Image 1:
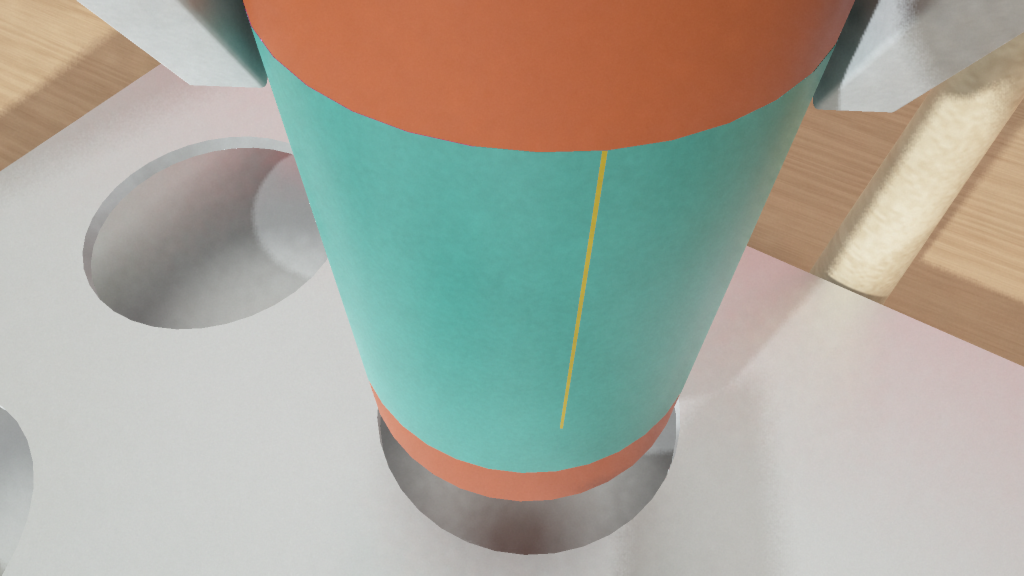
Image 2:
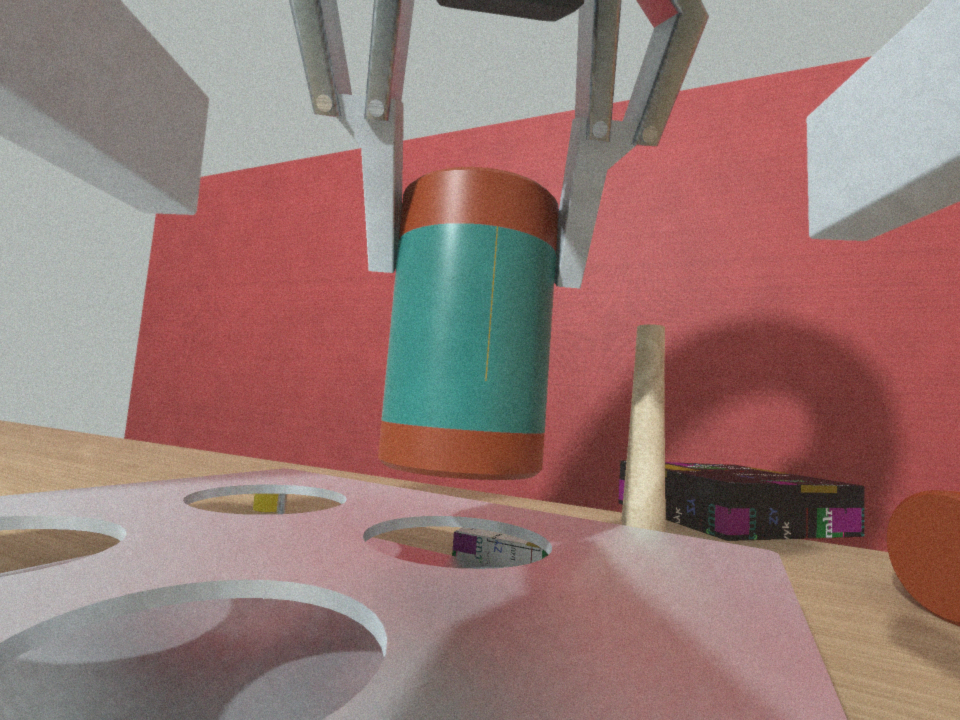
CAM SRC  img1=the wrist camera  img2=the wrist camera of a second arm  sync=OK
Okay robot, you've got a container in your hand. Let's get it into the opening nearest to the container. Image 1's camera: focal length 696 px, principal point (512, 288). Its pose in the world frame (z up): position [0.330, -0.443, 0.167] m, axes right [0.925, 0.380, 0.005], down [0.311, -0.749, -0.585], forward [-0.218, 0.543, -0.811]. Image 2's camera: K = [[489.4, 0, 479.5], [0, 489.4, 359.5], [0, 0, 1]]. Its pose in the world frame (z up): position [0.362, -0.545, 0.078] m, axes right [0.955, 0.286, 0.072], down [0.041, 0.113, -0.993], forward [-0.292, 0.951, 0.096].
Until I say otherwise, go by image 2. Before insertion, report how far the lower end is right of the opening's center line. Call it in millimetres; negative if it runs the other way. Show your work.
Lower end at (460, 467), opening at (458, 537)
Gap along the axis ≈ 24.1 mm
Pushed straight in, it lands at (454, 539)
Its miss has a component of 3.3 px left
Scale that way ≈ 2.93 px/mm
Offset = 3.3 / 2.93 = 1.1 mm
So: -1.1

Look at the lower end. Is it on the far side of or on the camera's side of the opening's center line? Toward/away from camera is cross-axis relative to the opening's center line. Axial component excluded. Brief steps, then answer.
Image 2: lower end at (460, 467), opening at (458, 537)
Image 1: lower end at (524, 353), opening at (528, 399)
Let g be the gap along the axis, d the offset away from image 2's camera, and s the offset to the right in image 2
s ≈ -1.1 mm
In image 2 it looks 22.6 mm out along the axis: 0.97 g + 0.25 d = 22.6
In image 1 it looks 8.1 mm out along the axis: 0.45 g + 0.89 d - 0.01 s = 8.1
Solving: g = 24.1 mm, d = -3.1 mm
So: Camera's side

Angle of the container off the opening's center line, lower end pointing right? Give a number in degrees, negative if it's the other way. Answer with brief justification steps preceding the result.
Lower end at (460, 467)
50 mm back along its center line: (471, 324)
If it were straight, that would be at (471, 324)
The difference has a component of 0.5 px right
At about 2.83 px/mm, that's 0.5 / 2.83 = 0.2 mm
Its tail end leans asin(0.2 / 50) = 0° that way
So: 0

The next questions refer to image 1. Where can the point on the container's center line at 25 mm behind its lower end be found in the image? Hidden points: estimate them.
(528, 271)

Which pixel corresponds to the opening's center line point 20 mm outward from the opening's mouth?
(531, 351)

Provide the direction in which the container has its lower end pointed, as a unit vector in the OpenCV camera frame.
[-0.01, 0.58, 0.81]

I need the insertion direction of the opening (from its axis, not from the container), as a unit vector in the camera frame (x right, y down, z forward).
[-0.01, 0.58, 0.81]

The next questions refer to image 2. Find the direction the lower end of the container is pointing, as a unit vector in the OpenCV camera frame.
[-0.08, 0.99, -0.10]

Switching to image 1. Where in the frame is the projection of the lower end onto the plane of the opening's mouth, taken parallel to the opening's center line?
(522, 411)

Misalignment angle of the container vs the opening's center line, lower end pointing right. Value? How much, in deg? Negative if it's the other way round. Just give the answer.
0

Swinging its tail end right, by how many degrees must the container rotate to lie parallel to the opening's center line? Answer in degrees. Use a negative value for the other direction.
0

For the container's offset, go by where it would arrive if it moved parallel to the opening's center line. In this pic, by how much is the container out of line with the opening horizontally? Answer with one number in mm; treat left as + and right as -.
+1.2 mm

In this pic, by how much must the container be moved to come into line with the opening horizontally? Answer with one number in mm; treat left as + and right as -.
-1.2 mm
